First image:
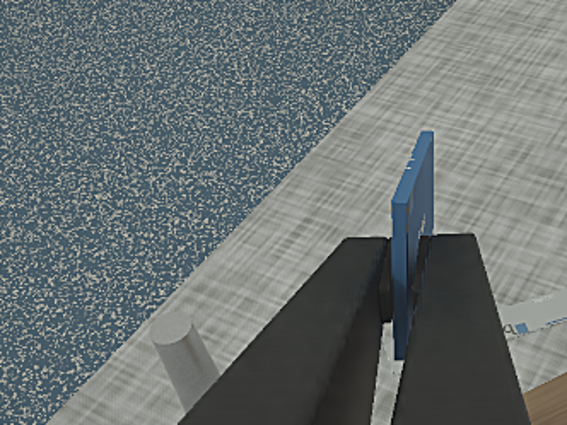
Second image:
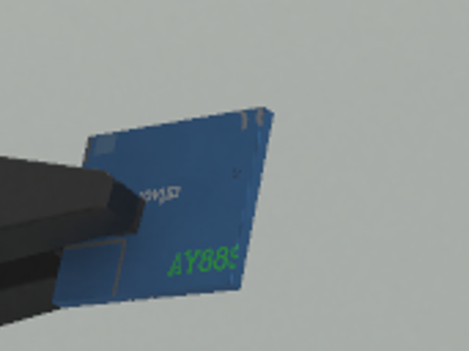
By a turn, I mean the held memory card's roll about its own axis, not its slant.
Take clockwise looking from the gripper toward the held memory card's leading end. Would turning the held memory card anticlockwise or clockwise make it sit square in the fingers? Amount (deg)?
anticlockwise, 4°
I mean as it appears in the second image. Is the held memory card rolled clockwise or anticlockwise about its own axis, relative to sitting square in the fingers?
anticlockwise
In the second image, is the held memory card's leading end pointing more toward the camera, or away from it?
toward
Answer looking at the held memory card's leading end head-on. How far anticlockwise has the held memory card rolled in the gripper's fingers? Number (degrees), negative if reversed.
4
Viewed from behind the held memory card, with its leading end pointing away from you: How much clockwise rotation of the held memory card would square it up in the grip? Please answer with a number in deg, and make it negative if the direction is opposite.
-4
